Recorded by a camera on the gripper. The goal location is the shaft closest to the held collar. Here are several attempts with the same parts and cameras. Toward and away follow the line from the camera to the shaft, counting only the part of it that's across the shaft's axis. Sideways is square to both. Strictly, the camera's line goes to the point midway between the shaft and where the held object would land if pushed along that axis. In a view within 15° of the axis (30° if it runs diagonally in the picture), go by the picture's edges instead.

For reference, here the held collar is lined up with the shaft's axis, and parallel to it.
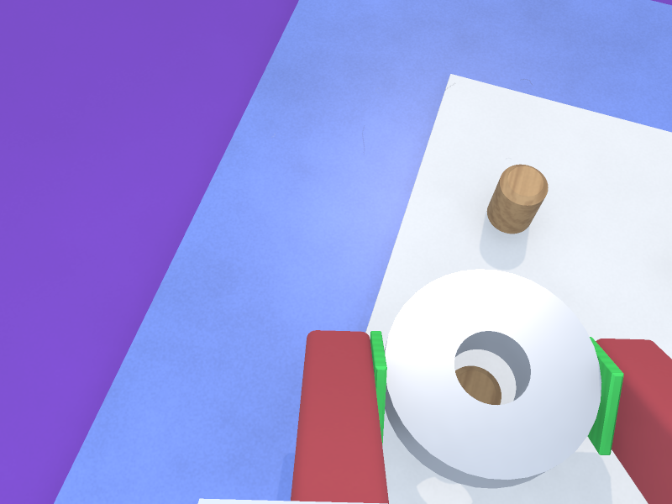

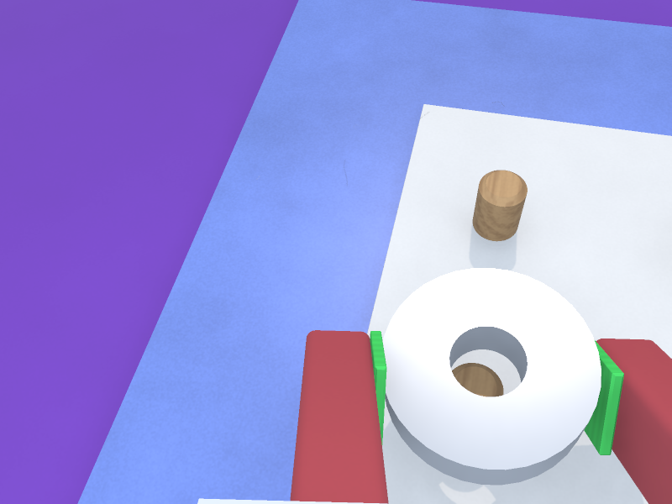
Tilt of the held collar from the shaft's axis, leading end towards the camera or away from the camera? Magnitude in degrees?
Away, 3°
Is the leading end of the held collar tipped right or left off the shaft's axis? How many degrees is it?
Right, 2°
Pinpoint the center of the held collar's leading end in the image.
[484, 382]
